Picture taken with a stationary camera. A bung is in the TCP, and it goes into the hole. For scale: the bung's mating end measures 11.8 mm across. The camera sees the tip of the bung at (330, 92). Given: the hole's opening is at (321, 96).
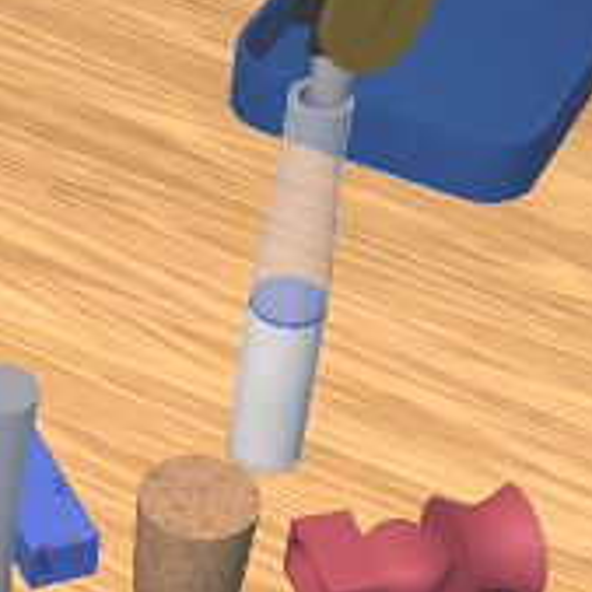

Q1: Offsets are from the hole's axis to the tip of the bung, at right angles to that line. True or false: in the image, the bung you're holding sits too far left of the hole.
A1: False
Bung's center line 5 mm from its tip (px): (333, 76)
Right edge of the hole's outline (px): (346, 100)
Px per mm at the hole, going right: 4.0
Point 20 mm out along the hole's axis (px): (332, 28)
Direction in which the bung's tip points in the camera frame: [-0.06, 0.72, 0.69]
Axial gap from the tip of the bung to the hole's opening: 1 mm
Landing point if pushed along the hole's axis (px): (329, 97)
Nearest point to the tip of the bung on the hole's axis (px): (322, 92)
